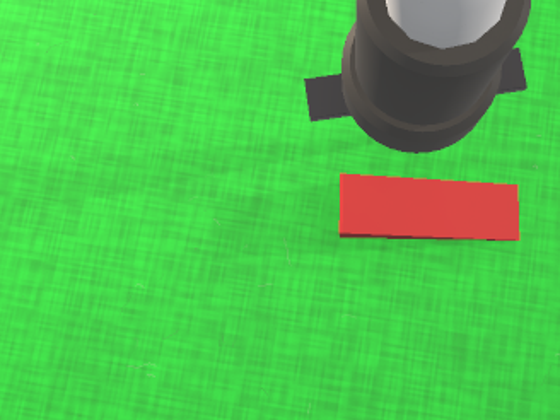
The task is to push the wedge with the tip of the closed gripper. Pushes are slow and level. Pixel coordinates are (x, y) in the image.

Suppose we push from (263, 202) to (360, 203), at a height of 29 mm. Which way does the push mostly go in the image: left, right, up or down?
right

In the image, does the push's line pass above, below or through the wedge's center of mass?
Through it

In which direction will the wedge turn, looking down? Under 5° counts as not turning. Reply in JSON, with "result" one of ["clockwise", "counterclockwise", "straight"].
{"result": "straight"}
